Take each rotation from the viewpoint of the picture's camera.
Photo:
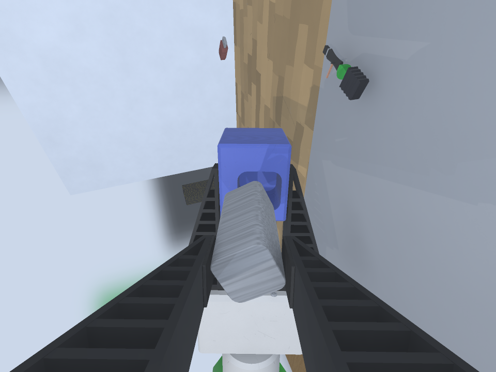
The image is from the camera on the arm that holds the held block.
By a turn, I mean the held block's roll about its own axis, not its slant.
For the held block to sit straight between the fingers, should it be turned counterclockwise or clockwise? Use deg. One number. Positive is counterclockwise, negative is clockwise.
-27

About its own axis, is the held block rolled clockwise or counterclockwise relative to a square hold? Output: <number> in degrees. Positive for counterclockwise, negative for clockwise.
27
